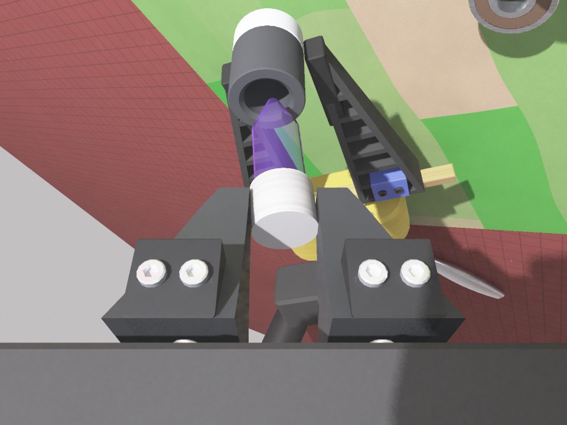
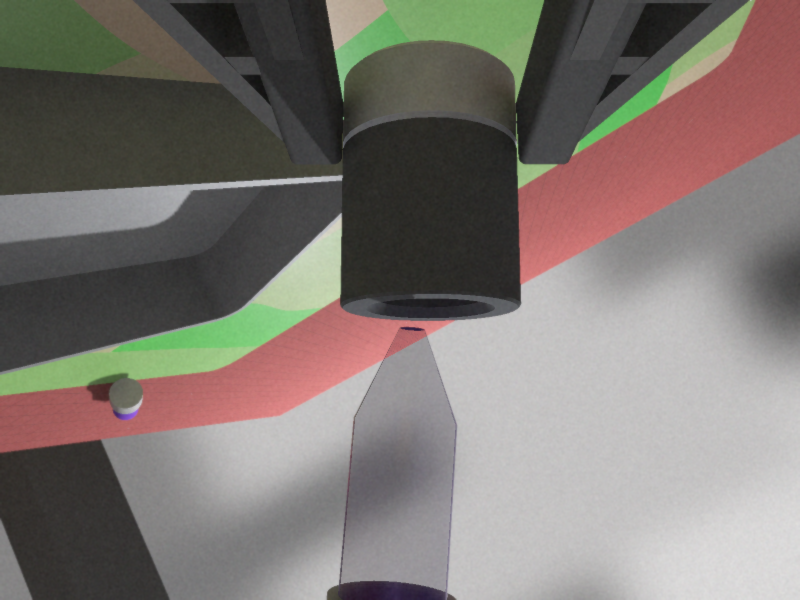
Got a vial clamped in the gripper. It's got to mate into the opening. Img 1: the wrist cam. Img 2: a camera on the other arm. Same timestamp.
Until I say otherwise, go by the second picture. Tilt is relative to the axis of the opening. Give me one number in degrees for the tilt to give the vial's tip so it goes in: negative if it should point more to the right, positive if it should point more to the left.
+4.2°
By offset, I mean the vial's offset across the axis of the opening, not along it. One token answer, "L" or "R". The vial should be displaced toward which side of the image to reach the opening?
R
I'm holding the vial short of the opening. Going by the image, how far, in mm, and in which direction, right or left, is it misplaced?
2.5 mm, left
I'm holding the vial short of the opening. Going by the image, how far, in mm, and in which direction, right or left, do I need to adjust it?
2.5 mm, right
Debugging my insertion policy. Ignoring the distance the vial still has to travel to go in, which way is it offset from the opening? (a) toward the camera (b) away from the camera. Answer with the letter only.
b
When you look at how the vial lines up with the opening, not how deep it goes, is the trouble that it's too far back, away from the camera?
Yes
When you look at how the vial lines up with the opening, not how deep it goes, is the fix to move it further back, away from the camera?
No
